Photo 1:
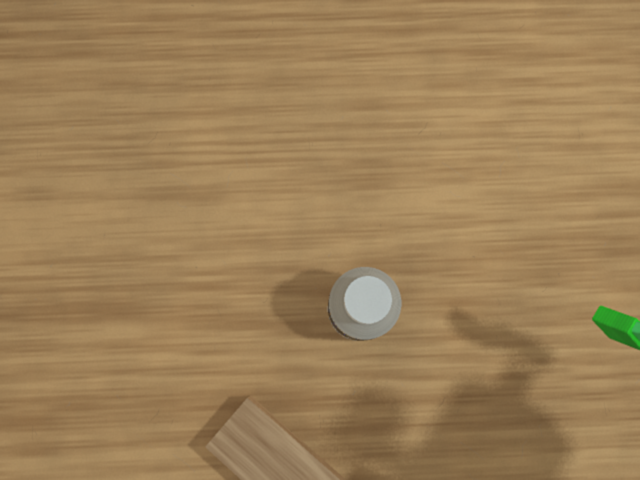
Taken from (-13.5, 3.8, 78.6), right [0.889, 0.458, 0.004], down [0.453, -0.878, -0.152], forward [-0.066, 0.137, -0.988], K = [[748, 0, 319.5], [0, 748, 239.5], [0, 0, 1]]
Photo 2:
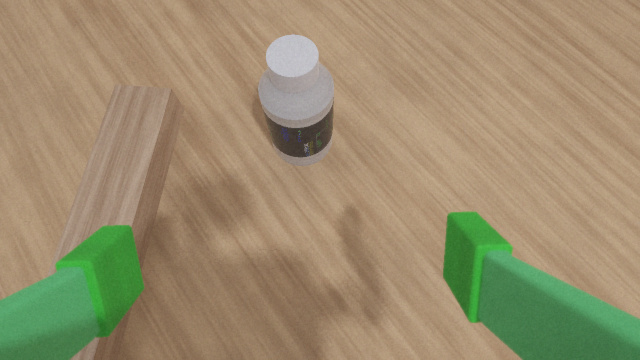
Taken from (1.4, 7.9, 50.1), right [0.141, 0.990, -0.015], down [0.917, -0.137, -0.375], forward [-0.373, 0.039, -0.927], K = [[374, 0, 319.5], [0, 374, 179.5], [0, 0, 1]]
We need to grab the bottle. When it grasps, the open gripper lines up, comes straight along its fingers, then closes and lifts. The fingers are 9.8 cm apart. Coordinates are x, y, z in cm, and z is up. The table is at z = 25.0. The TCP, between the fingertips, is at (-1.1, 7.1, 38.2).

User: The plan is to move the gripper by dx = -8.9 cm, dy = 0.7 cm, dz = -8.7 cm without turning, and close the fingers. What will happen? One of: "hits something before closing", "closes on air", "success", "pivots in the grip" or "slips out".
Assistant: slips out

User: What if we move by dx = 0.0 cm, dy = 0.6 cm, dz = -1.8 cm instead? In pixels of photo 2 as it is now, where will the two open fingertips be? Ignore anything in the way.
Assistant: (178, 264) and (446, 253)
